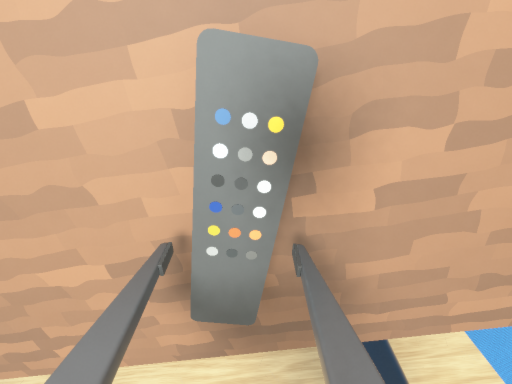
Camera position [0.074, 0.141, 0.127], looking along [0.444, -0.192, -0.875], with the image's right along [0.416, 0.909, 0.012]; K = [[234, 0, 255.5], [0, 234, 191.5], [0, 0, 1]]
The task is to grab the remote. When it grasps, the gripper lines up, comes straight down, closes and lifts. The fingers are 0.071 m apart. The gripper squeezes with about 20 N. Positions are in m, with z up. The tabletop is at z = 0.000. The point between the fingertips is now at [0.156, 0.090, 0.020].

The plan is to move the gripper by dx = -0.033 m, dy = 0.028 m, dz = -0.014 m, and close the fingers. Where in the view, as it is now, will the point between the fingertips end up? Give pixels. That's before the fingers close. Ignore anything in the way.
[251, 173]

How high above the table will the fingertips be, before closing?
0.006 m

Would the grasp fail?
No
